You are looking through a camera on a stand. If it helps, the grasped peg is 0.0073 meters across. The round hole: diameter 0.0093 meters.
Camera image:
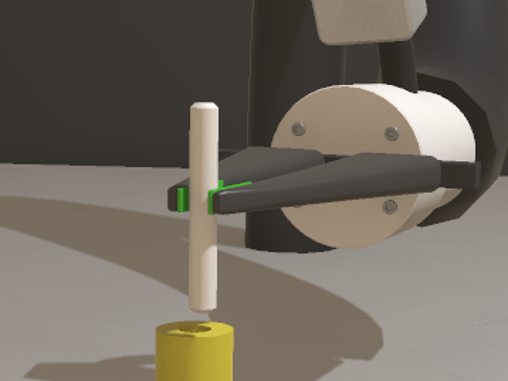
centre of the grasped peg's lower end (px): (202, 311)
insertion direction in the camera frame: [-0.03, 0.99, 0.15]

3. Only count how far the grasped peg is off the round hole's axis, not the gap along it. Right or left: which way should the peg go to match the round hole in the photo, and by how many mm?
Left, 2.1 mm

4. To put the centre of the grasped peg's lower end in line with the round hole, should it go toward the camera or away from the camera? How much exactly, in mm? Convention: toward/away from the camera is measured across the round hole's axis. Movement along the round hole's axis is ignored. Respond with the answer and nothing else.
away, 10.7 mm

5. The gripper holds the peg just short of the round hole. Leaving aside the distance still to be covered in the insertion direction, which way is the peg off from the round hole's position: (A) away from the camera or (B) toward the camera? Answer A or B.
B
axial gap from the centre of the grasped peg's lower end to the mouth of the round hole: 7.0 mm
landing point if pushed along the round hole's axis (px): (202, 337)
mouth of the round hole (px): (194, 328)
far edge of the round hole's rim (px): (194, 325)
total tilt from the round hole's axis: 0°
